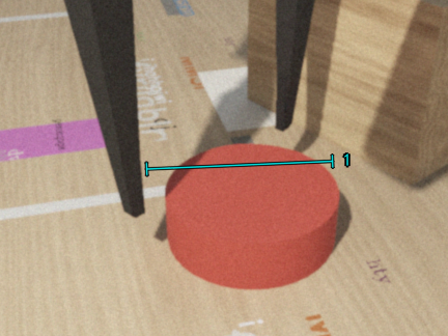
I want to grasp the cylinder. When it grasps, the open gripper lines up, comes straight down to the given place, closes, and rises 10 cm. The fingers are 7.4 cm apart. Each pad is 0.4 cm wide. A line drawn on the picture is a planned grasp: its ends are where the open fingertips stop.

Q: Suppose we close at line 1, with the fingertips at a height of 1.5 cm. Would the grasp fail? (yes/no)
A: yes
